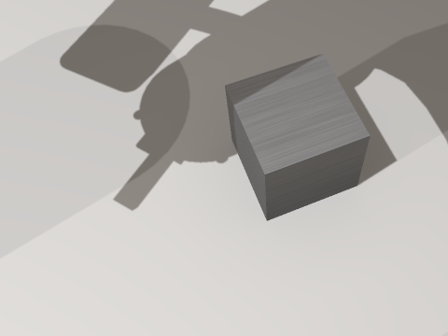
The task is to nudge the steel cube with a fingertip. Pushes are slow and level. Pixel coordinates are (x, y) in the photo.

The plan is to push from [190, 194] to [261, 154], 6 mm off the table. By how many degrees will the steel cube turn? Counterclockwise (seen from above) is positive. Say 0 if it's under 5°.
-44
